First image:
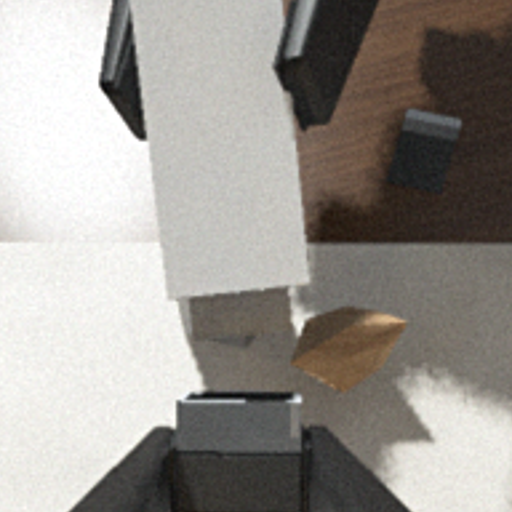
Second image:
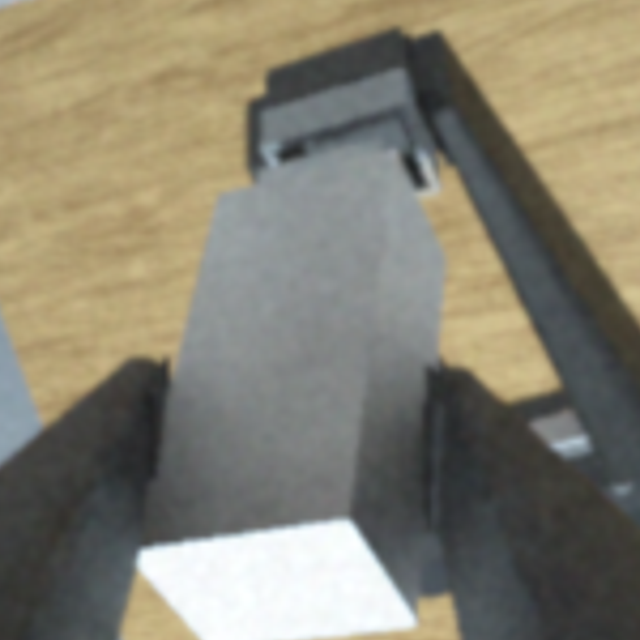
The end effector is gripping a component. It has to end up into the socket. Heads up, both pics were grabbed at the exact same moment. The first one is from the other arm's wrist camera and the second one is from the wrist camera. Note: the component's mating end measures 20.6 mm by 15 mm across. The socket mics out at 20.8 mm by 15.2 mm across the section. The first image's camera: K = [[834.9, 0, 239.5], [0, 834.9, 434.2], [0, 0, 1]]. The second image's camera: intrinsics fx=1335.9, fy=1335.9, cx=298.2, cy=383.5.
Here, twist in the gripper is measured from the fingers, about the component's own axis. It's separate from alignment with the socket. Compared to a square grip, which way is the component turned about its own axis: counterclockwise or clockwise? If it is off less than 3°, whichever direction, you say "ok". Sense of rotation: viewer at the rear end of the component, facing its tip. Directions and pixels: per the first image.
counterclockwise

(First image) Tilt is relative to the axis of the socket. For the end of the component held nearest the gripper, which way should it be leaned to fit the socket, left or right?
right

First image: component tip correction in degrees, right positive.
-7

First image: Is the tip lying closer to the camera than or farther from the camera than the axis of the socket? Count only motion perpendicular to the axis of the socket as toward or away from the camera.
farther

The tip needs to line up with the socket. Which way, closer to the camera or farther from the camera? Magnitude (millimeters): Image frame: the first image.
6.5 mm closer

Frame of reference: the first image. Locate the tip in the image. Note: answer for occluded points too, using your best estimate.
[243, 334]

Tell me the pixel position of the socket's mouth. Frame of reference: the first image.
[240, 395]

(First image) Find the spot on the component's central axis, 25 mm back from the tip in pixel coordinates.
[230, 214]

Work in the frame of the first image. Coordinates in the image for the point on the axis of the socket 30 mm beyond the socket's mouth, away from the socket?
[241, 248]

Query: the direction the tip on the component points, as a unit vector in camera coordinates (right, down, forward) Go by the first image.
[0.11, 0.98, 0.16]

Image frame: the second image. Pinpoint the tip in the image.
[339, 187]

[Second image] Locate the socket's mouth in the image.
[352, 170]

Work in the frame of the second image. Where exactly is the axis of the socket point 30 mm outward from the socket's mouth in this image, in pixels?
[353, 293]

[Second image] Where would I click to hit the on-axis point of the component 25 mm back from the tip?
[321, 301]

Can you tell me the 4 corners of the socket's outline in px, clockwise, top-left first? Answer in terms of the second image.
[276, 153], [397, 116], [426, 186], [310, 220]

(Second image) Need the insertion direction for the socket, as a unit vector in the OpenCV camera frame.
[0.02, -0.73, 0.69]

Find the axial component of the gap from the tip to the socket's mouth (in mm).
12.4

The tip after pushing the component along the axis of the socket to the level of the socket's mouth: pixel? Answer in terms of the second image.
[339, 139]

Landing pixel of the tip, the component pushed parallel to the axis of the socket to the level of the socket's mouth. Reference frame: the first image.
[243, 392]

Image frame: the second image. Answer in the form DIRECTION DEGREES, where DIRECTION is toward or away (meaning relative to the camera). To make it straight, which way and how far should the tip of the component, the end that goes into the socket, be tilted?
away 3

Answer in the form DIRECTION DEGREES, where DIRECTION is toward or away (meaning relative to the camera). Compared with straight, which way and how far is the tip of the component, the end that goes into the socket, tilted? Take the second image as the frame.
toward 3
